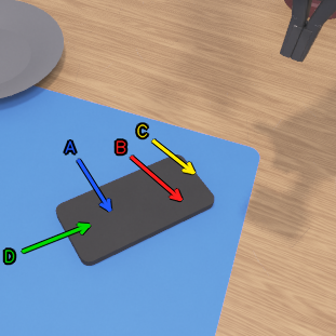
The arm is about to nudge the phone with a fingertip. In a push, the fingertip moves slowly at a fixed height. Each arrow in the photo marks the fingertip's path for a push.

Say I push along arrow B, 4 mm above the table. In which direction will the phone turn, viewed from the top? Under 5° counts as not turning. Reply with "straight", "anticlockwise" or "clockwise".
clockwise
